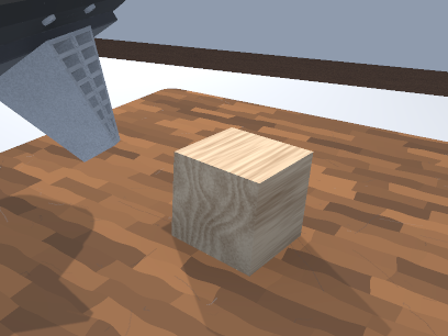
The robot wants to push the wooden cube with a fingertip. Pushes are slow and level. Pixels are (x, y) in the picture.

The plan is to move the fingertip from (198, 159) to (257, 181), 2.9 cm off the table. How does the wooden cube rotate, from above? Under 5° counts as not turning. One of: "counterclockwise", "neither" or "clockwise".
clockwise
